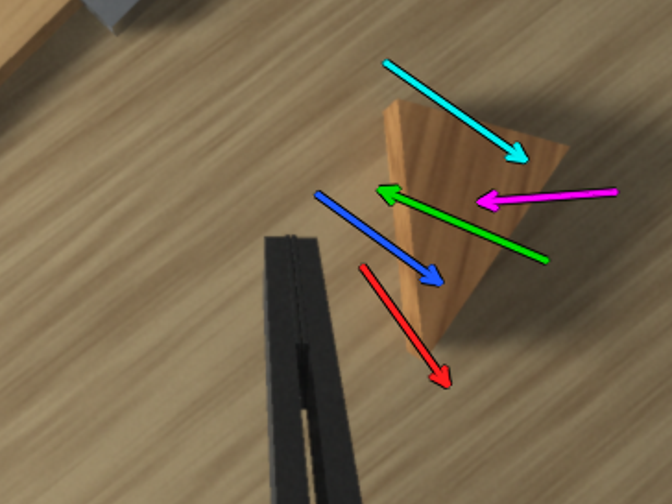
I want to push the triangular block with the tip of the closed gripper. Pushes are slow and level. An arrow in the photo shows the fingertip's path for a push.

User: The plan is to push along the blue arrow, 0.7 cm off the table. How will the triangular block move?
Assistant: It slides, and turns counterclockwise by about 25° (seen from above).
